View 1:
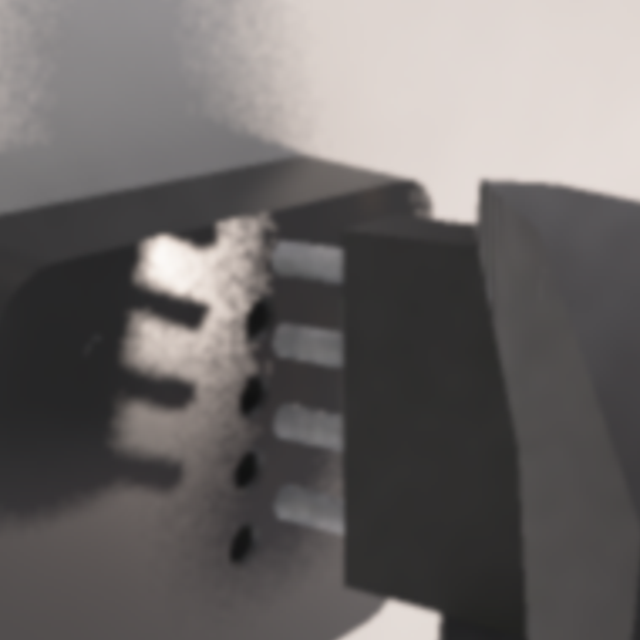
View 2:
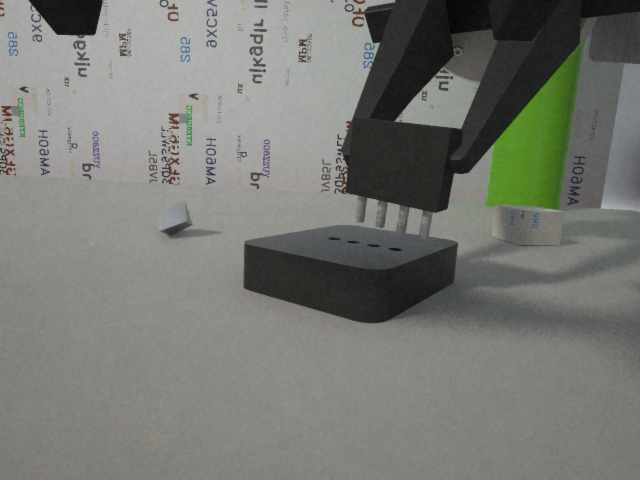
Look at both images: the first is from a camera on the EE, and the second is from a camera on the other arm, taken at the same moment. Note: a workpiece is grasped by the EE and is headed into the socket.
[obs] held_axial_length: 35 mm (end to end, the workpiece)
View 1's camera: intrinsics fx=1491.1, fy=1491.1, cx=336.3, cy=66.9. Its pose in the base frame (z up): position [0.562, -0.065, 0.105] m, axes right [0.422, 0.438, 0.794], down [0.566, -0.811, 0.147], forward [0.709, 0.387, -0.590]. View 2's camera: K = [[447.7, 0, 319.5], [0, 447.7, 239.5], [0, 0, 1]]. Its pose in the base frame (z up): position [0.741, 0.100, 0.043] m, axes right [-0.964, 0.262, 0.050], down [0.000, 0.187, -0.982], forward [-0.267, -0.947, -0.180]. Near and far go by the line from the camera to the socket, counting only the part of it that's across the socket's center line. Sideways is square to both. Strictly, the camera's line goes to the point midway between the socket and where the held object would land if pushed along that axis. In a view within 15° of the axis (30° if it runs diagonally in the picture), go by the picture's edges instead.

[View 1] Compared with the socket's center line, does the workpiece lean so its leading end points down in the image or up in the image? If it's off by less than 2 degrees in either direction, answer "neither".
down
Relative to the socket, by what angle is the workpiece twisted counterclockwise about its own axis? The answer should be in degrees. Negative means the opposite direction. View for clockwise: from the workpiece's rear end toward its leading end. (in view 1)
0
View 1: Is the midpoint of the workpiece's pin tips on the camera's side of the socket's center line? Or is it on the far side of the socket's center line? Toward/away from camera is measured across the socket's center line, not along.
camera's side
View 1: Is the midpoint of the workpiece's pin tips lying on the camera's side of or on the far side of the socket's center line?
camera's side
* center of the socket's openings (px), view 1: [252, 434]
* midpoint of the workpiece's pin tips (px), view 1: [283, 380]
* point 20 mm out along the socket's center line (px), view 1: [415, 496]
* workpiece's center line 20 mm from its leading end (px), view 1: [465, 416]
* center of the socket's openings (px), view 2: [363, 243]
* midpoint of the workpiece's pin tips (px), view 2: [390, 229]
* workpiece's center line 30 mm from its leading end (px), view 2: [403, 137]
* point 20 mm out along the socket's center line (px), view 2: [367, 185]
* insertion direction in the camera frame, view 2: [-0.05, 0.98, 0.18]
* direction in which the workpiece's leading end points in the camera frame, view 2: [-0.10, 0.95, 0.28]
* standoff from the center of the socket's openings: 5.8 mm
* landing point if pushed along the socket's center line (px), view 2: [388, 246]
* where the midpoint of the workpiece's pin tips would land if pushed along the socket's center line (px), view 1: [237, 364]
